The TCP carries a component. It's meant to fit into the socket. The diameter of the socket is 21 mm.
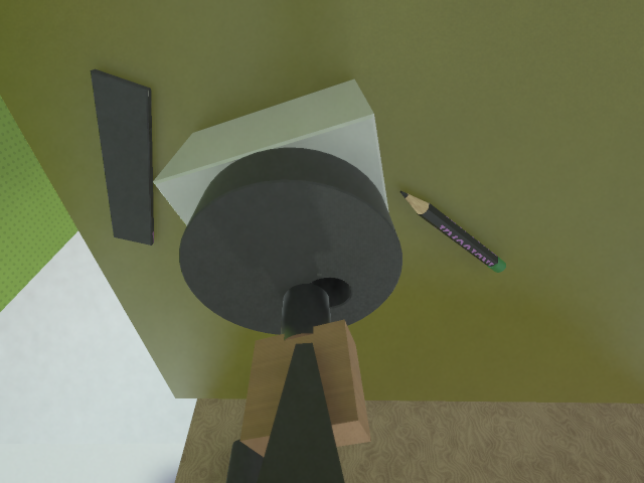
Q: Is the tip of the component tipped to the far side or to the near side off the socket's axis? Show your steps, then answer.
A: Tip at (306, 298)
20 mm back along its center line: (306, 337)
If it were straight, that would be at (306, 339)
The difference has a component of 1.7 px to the near side
At about 1.34 px/mm, that's 1.7 / 1.34 = 1.3 mm
Its rear end leans asin(1.3 / 20) = 4° that way, so its tip points to the far side
Final answer: far side
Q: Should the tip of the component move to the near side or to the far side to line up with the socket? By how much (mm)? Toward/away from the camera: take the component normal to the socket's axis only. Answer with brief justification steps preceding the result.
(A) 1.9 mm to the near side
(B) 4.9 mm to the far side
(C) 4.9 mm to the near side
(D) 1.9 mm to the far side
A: Tip at (306, 298), socket at (327, 294)
Gap along the axis ≈ 0.7 mm
Pushed straight in, it lands at (306, 297)
Its miss has a component of 2.7 px to the far side
Scale that way ≈ 1.39 px/mm
Offset = 2.7 / 1.39 = 1.9 mm
Final answer: A
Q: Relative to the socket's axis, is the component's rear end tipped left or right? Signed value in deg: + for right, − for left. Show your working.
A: Tip at (306, 298)
20 mm back along its center line: (306, 337)
If it were straight, that would be at (306, 339)
The difference has a component of 0.5 px right
At about 2.52 px/mm, that's 0.5 / 2.52 = 0.2 mm
Its rear end leans asin(0.2 / 20) = 1° that way, so its tip points left
Final answer: 1
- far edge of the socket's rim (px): (327, 308)
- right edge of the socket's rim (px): (351, 293)
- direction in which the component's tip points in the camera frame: [-0.03, -0.61, 0.79]
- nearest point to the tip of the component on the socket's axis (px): (327, 295)
